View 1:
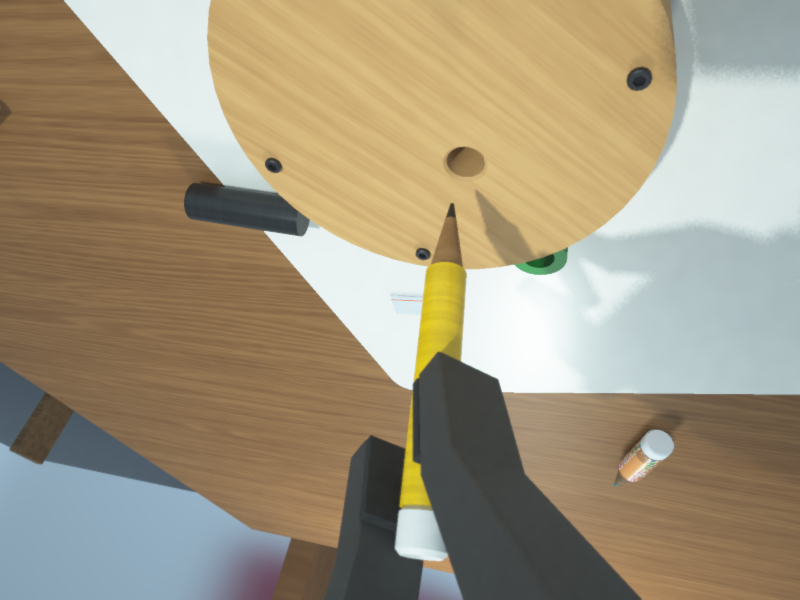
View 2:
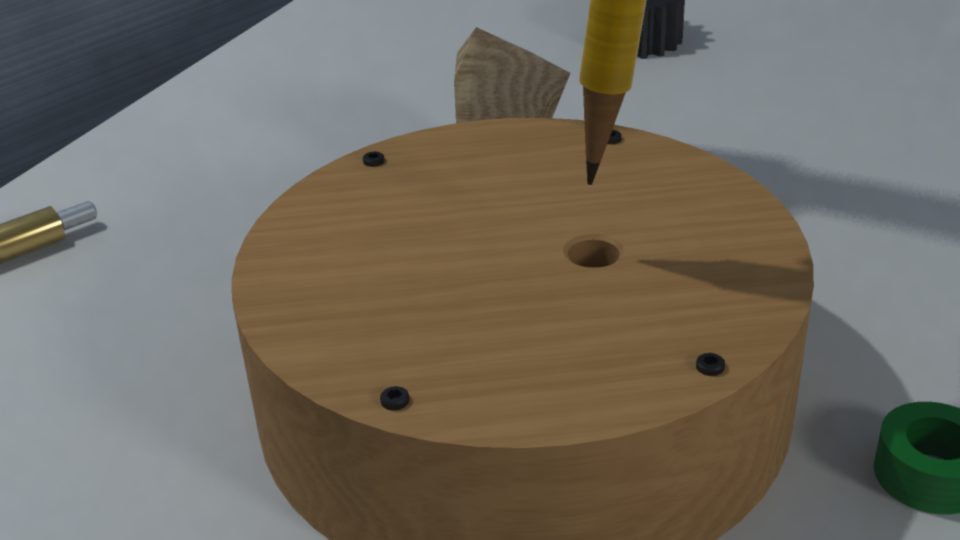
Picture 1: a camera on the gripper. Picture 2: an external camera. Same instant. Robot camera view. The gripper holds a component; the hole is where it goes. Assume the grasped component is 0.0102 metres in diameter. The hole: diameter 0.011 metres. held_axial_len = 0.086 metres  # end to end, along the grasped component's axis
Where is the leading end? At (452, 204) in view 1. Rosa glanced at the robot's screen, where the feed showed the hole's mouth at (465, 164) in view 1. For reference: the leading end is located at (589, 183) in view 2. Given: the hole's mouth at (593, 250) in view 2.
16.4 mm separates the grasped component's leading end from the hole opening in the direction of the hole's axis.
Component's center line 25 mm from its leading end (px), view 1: (445, 283)
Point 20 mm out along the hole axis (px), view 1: (453, 215)
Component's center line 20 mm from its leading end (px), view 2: (603, 93)
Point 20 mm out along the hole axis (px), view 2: (594, 167)
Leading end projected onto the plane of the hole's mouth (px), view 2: (588, 251)
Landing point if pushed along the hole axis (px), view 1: (461, 162)
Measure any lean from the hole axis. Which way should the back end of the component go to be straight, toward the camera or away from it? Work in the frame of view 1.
Toward the camera, by 3°.
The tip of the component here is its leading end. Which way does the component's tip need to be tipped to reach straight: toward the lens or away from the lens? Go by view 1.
Away from the lens, by 3°.
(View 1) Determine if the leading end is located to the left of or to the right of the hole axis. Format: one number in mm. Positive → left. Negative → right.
1.0
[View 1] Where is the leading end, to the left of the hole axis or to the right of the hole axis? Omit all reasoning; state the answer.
Left
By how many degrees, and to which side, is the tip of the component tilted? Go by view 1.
6° to the left
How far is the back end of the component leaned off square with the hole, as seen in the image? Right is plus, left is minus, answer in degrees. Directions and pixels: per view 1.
6°
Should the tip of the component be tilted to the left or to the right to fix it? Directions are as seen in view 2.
The tip should be tilted to the right.
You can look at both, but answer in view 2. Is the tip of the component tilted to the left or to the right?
The tip is tilted to the left.
